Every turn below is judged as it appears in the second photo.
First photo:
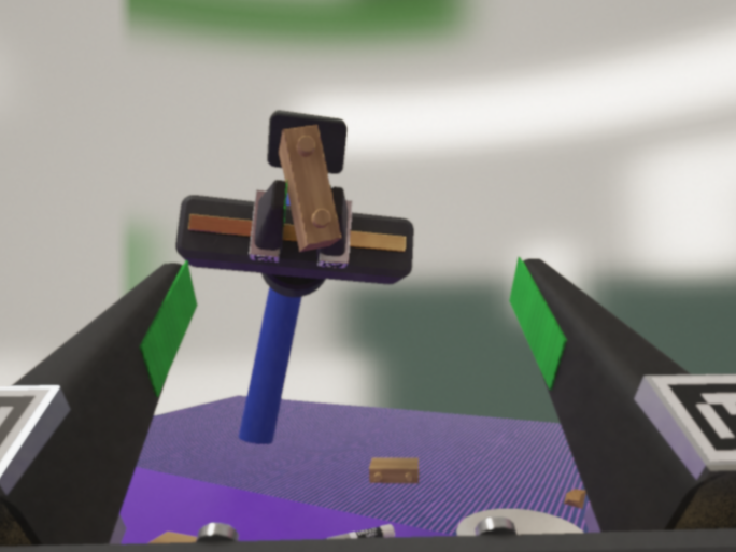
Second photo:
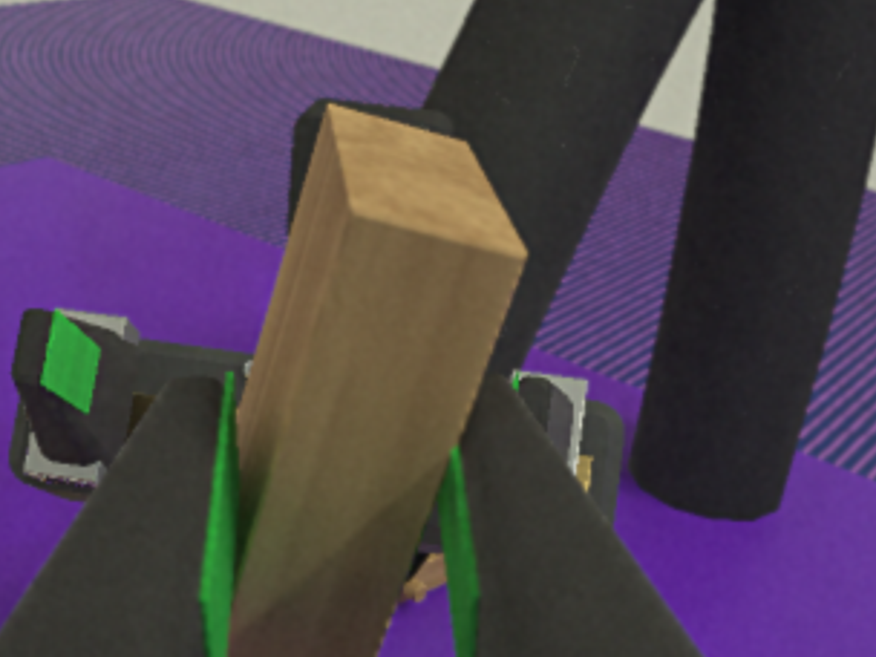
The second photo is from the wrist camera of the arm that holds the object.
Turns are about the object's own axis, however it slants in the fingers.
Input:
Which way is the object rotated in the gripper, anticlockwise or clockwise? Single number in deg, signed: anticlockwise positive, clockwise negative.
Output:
-17
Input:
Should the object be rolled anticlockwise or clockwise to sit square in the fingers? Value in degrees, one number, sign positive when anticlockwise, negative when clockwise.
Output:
+17
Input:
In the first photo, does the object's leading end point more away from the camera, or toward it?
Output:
toward
